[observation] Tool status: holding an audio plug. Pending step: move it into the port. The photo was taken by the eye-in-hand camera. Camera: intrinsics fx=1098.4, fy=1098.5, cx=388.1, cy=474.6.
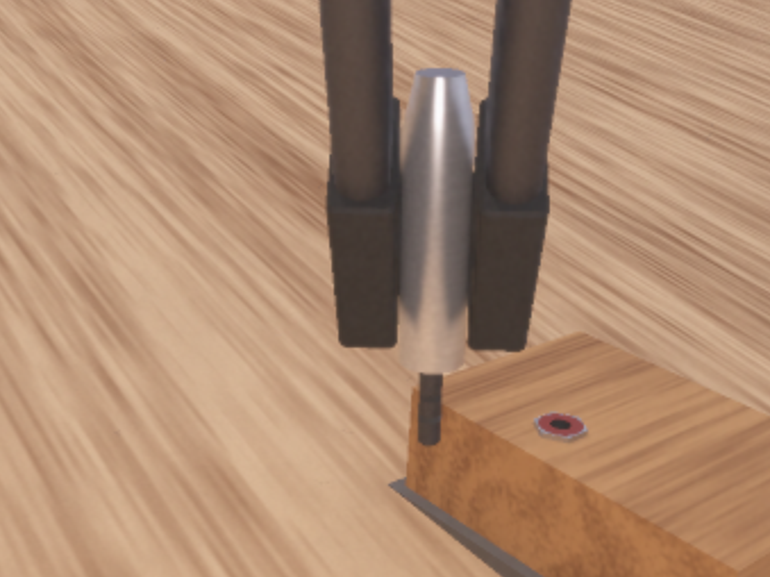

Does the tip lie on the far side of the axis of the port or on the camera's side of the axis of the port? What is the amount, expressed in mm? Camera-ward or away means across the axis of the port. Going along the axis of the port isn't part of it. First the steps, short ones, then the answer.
Tip at (428, 442), port at (560, 424)
Gap along the axis ≈ 6.3 mm
Pushed straight in, it lands at (426, 477)
Its miss has a component of 67.0 px towards the camera
Scale that way ≈ 2.96 px/mm
Offset = 67.0 / 2.96 = 22.6 mm
Answer: 22.6 mm to the camera's side

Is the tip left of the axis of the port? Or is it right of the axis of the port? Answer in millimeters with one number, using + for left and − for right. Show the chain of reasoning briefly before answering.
Tip at (428, 442), port at (560, 424)
Gap along the axis ≈ 6.3 mm
Pushed straight in, it lands at (426, 477)
Its miss has a component of 127.4 px left
Scale that way ≈ 6.1 px/mm
Offset = 127.4 / 6.1 = 20.9 mm
Answer: +20.9

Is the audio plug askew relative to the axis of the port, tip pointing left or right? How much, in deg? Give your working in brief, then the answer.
Tip at (428, 442)
50 mm back along its center line: (439, 107)
If it were straight, that would be at (454, 107)
The difference has a component of 15.5 px left
At about 7.65 px/mm, that's 15.5 / 7.65 = 2.0 mm
Its back end leans asin(2.0 / 50) = 2° that way, so its tip points right
Answer: 2° right

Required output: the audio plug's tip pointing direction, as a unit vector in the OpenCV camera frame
[-0.01, 0.86, 0.51]

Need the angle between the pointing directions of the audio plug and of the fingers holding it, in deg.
32

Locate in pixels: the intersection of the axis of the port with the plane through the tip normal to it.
(565, 392)
